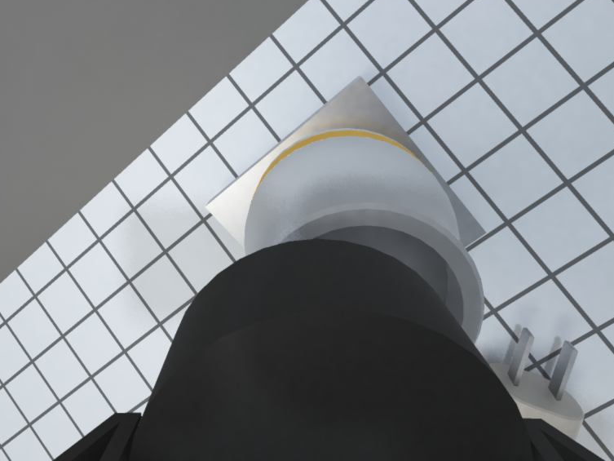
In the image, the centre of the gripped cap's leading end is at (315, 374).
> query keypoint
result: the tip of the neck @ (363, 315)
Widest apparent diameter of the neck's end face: 231 px
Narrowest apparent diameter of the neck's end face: 197 px
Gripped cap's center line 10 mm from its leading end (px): (320, 413)
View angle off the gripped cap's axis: 39°
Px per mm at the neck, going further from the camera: 3.8
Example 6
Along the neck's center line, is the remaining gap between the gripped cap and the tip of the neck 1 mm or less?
No
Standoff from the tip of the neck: 14.0 mm
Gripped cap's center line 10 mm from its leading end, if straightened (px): (316, 416)
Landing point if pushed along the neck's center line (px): (314, 330)
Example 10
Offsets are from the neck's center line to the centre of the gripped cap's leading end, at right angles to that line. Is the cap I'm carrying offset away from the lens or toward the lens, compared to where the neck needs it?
It's offset away from the lens.
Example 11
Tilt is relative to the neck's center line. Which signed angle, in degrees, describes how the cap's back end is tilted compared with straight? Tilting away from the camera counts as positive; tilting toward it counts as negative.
-3°
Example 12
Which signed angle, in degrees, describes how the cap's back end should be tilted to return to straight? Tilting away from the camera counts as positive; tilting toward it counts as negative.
+3°
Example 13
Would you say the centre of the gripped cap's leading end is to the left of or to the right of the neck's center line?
Left
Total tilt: 5°
